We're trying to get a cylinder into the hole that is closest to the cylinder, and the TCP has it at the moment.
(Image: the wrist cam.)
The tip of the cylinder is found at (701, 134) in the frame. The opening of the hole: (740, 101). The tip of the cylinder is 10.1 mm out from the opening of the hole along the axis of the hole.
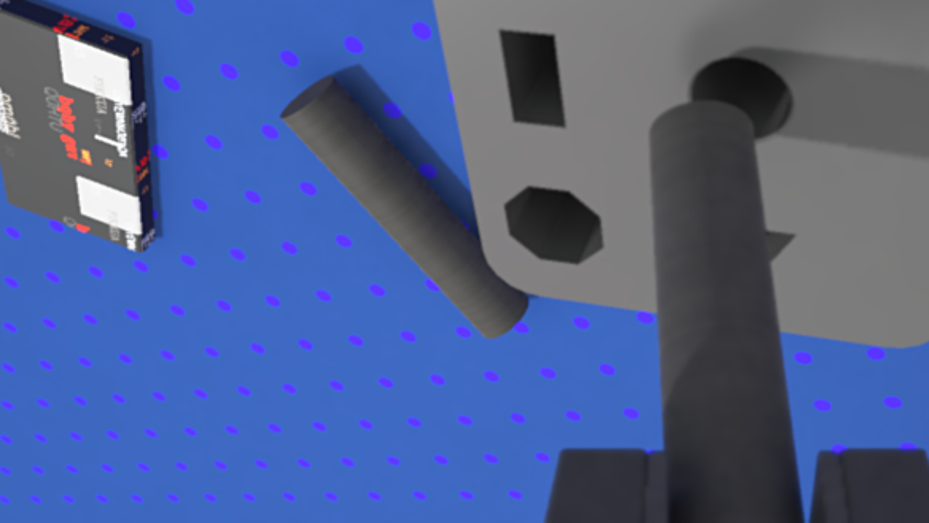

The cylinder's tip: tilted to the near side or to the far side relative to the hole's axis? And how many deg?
10° to the near side
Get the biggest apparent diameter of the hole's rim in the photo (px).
102
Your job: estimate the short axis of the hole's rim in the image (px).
81
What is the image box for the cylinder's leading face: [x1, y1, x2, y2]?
[648, 100, 752, 165]
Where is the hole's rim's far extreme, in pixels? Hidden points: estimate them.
(728, 139)
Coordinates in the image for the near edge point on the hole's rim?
(753, 61)
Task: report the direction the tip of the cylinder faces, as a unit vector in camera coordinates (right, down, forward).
[-0.06, -0.76, 0.64]
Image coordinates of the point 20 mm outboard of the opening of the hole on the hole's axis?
(717, 181)
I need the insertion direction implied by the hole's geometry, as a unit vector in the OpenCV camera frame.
[0.22, -0.58, 0.79]
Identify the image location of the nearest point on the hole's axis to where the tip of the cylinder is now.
(729, 139)
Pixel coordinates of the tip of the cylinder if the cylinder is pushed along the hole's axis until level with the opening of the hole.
(713, 96)
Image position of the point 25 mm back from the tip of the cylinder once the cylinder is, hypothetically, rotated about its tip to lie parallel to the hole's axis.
(664, 246)
